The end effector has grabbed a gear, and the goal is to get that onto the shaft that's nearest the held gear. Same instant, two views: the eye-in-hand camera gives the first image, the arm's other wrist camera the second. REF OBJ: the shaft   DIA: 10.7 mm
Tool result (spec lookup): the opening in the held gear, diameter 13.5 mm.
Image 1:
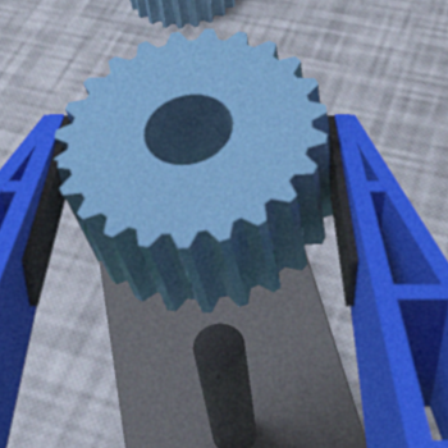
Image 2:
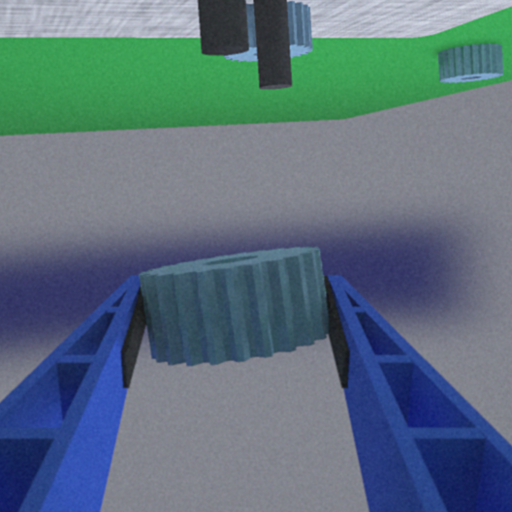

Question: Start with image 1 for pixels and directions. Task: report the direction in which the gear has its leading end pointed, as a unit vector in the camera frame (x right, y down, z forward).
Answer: [0.14, 0.60, 0.79]

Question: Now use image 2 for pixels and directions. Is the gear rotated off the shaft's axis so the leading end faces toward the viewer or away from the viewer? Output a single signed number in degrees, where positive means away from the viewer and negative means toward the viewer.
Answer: +3

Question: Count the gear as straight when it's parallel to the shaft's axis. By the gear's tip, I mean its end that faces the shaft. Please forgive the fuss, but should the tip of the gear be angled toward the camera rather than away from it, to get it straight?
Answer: Yes

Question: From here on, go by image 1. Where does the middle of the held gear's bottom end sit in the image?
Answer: (209, 200)

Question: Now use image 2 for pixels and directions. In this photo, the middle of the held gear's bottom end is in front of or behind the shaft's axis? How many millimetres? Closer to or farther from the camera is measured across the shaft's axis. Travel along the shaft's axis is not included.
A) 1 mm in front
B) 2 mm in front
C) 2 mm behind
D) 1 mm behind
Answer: C

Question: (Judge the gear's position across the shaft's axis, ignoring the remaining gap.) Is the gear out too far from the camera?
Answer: Yes

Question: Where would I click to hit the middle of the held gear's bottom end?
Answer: (229, 260)

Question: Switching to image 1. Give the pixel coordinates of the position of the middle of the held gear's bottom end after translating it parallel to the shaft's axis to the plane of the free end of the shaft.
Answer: (231, 338)

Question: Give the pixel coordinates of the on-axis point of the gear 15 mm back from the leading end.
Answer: (193, 144)

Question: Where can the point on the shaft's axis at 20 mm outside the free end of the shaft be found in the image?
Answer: (209, 294)

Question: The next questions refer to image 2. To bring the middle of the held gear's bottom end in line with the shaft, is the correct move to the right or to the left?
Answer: right

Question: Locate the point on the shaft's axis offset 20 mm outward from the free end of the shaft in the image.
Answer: (231, 142)

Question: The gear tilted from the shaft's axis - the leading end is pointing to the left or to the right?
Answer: left

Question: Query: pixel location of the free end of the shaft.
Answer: (225, 51)

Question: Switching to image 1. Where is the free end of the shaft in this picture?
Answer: (219, 346)

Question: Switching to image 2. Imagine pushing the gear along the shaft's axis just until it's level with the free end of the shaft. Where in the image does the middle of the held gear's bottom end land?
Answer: (214, 53)
